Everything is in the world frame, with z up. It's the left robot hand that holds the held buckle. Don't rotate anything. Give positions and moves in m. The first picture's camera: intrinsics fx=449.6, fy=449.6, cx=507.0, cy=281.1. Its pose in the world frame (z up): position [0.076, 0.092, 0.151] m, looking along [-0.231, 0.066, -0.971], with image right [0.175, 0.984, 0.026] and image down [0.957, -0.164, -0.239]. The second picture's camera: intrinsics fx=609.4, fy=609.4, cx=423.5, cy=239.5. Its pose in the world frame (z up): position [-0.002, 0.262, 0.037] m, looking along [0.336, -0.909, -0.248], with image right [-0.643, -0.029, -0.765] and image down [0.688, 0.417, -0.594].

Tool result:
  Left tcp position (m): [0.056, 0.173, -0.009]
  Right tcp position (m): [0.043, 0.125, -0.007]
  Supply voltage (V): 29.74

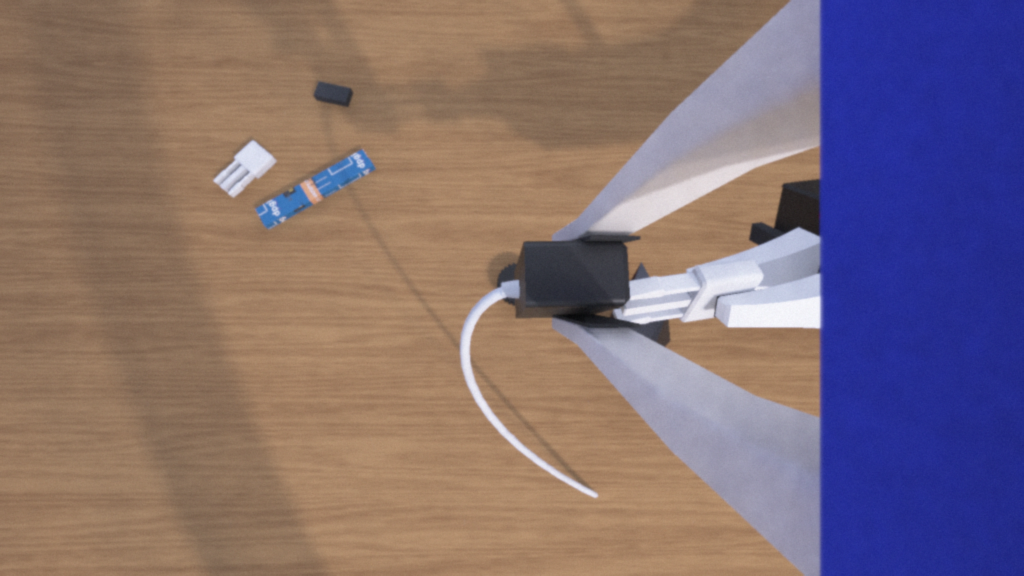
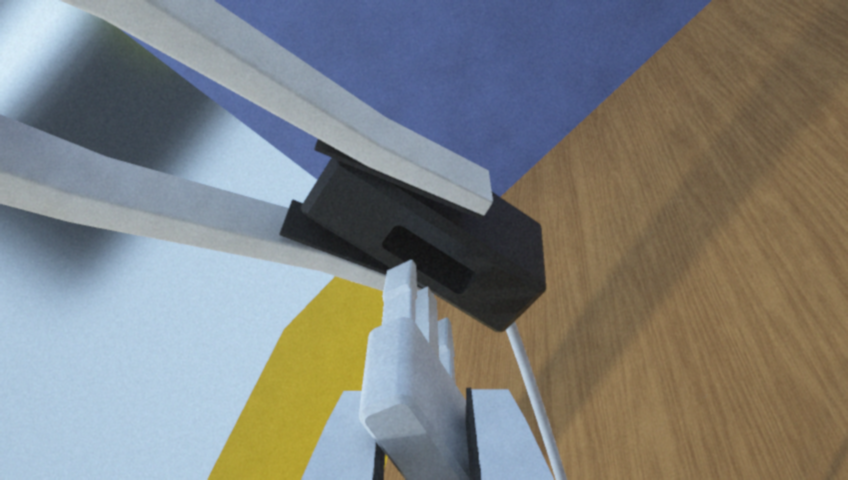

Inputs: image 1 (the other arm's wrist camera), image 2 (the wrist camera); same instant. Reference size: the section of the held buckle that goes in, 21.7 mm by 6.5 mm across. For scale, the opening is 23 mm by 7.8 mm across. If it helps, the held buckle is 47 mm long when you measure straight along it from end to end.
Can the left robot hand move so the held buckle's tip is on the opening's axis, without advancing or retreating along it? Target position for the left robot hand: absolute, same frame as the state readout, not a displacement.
[0.050, 0.174, -0.006]
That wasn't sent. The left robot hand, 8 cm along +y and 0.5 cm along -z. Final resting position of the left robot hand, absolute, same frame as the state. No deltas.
[0.056, 0.253, -0.014]
